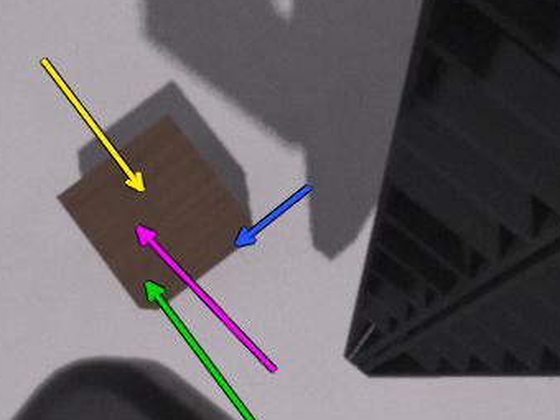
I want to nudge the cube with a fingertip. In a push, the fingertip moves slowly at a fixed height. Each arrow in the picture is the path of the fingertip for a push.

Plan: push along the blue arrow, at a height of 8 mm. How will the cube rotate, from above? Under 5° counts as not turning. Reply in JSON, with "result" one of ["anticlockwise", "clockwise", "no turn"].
{"result": "clockwise"}
